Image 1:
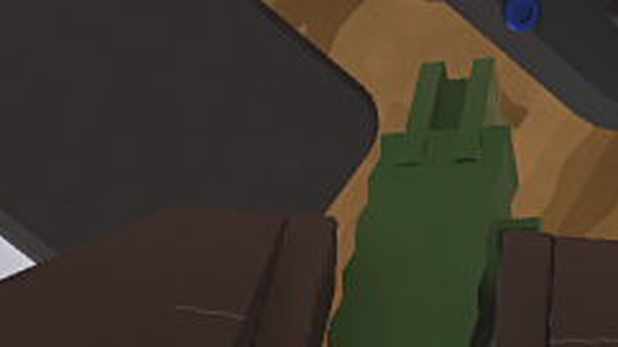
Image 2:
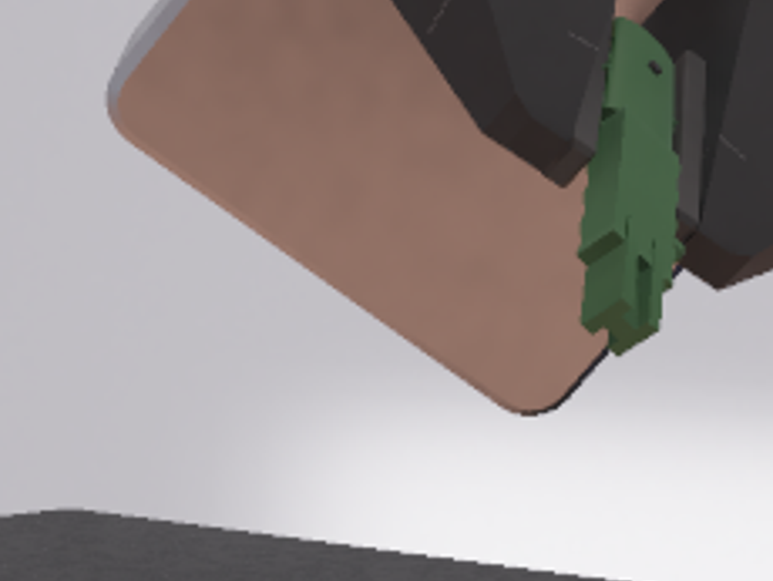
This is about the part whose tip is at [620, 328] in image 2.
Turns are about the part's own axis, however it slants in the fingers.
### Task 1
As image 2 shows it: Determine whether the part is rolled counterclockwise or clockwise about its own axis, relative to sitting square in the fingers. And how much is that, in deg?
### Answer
clockwise, 11.2°
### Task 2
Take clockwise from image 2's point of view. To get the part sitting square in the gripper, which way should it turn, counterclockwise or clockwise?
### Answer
counterclockwise
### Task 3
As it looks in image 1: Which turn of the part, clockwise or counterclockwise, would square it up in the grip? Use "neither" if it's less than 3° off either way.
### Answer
clockwise
